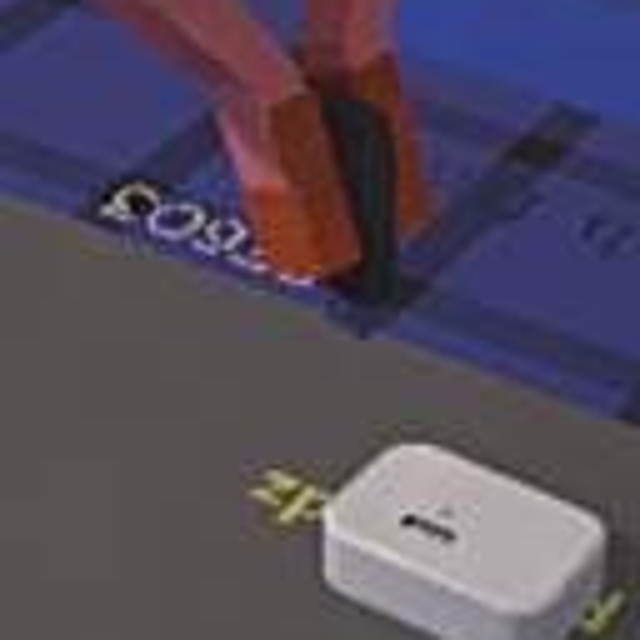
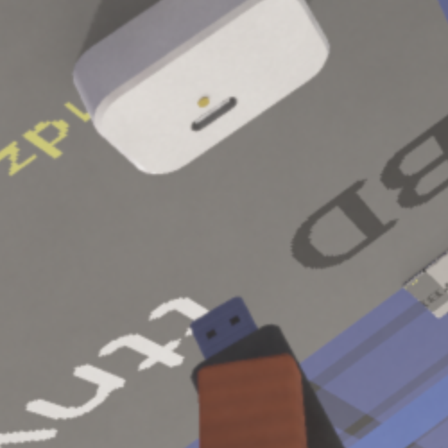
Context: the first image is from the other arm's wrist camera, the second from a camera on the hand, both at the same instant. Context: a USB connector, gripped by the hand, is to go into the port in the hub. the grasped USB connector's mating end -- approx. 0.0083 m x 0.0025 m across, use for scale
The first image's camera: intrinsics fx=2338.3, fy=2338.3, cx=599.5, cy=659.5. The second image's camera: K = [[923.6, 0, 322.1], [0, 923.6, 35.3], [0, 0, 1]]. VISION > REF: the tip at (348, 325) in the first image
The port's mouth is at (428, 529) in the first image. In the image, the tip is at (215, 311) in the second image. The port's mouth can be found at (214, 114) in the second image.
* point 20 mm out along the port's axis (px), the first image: (432, 418)
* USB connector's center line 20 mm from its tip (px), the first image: (349, 199)
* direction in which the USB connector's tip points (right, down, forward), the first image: [-0.08, 0.72, 0.69]
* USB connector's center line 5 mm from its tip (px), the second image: (230, 340)
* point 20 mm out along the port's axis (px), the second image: (268, 205)
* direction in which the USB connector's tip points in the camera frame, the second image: [-0.47, -0.63, 0.61]
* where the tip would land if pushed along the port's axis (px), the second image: (141, 163)
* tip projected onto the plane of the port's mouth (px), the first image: (347, 492)
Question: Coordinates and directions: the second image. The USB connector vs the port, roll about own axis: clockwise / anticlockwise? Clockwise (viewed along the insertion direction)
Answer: clockwise
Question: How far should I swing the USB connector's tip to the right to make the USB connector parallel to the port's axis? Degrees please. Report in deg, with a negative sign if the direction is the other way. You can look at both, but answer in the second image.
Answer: 0
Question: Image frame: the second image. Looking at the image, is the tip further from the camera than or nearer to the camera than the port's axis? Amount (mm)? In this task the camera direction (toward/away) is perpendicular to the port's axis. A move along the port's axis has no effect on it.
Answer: further, 2.1 mm
